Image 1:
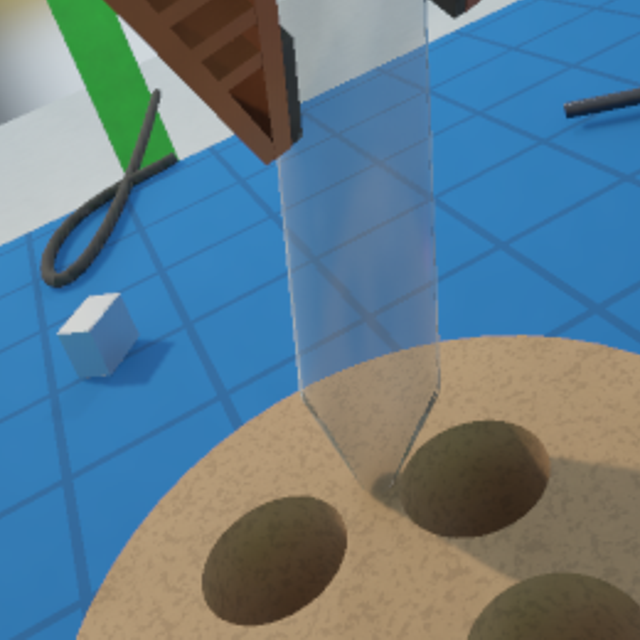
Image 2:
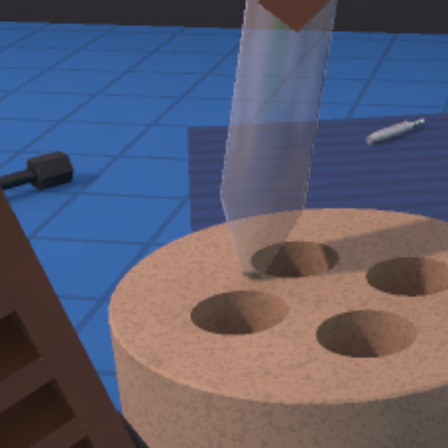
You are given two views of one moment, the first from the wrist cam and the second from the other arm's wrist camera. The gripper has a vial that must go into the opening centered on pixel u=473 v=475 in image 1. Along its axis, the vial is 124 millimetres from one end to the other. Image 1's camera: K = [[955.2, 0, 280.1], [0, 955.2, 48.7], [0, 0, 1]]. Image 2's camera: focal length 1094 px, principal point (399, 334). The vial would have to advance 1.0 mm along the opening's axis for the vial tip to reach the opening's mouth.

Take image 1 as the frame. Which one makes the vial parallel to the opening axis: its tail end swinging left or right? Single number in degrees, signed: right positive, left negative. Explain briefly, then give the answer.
Tip at (376, 480)
50 mm back along its center line: (359, 238)
If it were straight, that would be at (278, 243)
The difference has a component of 77.7 px right
At about 6.14 px/mm, that's 77.7 / 6.14 = 12.7 mm
Its tail end leans asin(12.7 / 50) = 15° that way, so its tip points left
Answer: -15
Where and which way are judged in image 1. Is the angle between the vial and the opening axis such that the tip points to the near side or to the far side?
Far side
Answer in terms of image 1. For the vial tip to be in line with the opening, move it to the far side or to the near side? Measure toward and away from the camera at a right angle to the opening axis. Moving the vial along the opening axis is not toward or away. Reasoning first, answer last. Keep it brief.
Image 1: tip at (376, 480), opening at (473, 475)
Image 2: tip at (251, 274), opening at (295, 258)
Let g be the gap along the axis, d the offset away from image 1's camera, and s the offset to the right in image 1
s ≈ -16.3 mm
In image 1 it looks 4.4 mm out along the axis: 0.75 g + 0.66 d + 0.04 s = 4.4
In image 2 it looks -12.9 mm across the axis (right is positive): -0.9 d + 0.43 s = -12.9
Solving: g = 1.0 mm, d = 6.5 mm
Answer: Near side
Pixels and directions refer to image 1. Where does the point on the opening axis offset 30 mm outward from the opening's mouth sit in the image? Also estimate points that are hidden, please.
(419, 332)
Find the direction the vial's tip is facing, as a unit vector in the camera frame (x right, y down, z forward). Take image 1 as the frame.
[0.09, 0.94, 0.34]
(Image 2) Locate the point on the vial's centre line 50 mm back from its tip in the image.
(276, 102)
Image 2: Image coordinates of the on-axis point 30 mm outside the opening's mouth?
(290, 163)
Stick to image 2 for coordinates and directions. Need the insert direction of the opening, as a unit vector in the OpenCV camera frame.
[0.00, 0.88, 0.48]
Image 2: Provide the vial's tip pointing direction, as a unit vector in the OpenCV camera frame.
[-0.18, 0.94, 0.28]
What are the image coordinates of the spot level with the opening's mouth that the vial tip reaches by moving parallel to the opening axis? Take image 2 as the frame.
(251, 277)
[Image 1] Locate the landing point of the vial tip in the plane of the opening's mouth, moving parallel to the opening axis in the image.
(377, 485)
